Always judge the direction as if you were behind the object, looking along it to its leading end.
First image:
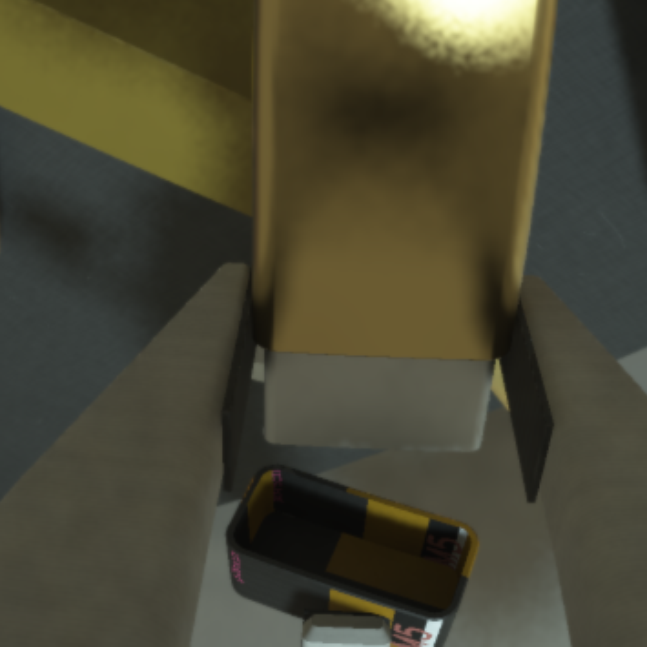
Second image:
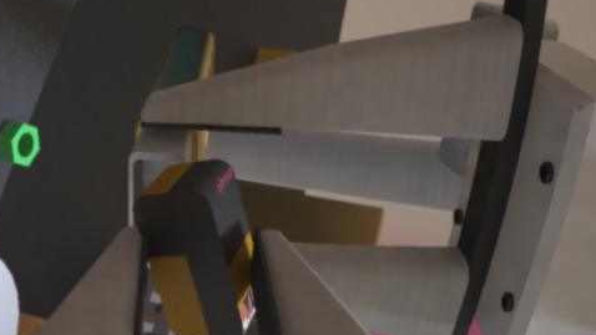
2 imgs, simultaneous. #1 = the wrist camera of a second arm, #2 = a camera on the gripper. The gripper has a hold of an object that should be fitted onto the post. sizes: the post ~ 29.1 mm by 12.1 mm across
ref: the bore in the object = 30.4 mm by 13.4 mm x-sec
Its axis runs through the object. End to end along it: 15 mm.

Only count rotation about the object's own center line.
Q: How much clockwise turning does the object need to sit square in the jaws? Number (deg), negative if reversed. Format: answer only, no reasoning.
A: 18
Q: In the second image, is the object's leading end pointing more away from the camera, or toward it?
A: away
